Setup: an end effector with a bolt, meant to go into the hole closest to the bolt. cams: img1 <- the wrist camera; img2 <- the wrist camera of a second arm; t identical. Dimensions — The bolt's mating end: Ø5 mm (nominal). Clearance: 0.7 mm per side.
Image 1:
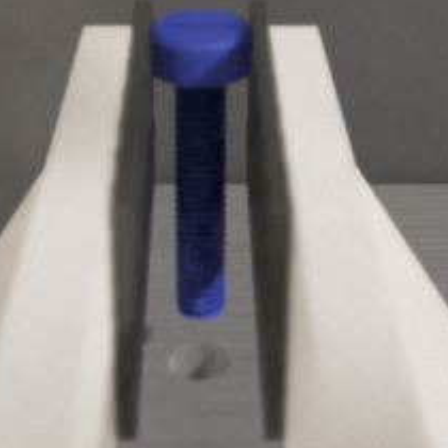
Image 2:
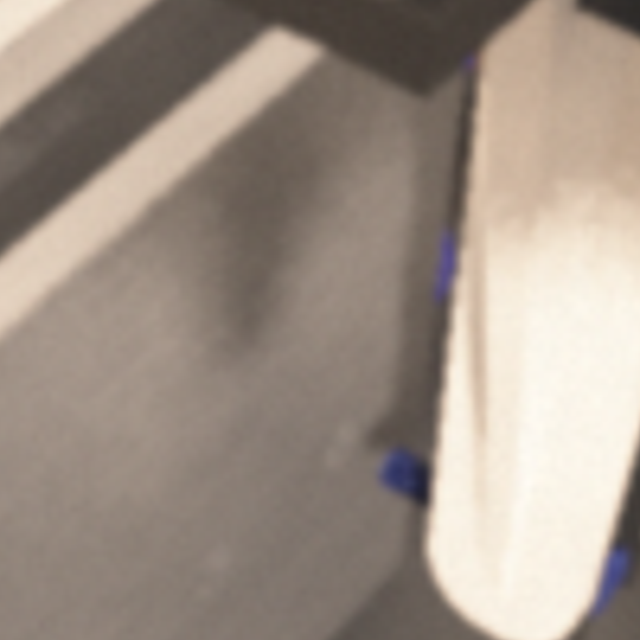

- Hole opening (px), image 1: (199, 361)
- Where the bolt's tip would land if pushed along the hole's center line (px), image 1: (200, 364)
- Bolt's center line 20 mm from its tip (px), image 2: (530, 545)
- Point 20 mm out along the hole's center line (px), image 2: (480, 519)
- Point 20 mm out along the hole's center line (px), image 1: (199, 191)
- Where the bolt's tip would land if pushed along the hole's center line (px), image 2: (342, 438)
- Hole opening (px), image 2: (343, 441)
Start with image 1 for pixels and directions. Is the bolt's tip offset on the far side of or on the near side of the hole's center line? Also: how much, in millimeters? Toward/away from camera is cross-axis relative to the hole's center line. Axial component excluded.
0.6 mm to the near side
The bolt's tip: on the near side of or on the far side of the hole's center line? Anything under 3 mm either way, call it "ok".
ok
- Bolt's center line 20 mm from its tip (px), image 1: (200, 127)
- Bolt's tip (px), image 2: (390, 465)
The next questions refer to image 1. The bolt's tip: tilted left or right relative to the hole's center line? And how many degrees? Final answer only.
0°
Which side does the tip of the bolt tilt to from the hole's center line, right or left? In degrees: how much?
0°
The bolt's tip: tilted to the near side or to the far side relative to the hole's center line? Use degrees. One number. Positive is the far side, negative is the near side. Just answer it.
0
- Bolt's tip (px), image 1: (200, 307)
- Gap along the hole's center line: 7.1 mm
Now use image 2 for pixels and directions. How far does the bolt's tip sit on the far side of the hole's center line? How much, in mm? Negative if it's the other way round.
-0.5
